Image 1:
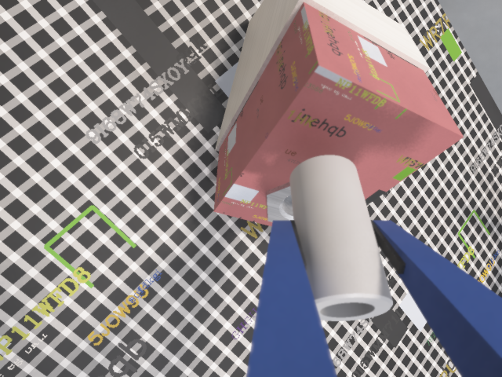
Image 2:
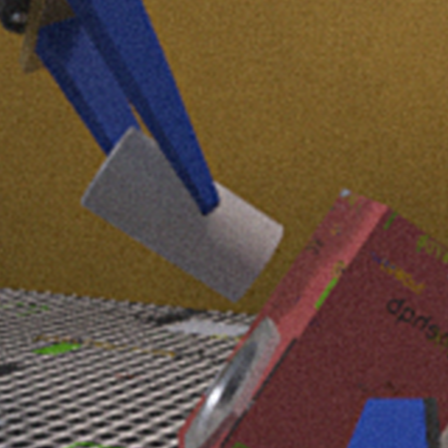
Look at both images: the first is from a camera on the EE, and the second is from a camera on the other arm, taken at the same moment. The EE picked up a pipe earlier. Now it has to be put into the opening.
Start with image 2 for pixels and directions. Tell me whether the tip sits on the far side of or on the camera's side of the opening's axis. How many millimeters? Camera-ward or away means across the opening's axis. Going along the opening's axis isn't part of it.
14 mm to the far side

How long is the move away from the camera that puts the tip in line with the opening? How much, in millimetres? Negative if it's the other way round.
-14
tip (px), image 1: x=322, y=177
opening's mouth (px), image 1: x=308, y=207
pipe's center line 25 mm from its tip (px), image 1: x=331, y=226
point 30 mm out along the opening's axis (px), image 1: x=315, y=255
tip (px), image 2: x=257, y=264
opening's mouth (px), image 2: x=227, y=386
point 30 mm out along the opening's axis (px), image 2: x=144, y=336
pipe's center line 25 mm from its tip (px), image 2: x=193, y=221
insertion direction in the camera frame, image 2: [0.80, 0.54, 0.27]
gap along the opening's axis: 11 mm
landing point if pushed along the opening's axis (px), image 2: x=285, y=282
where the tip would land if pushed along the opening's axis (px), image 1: x=319, y=159
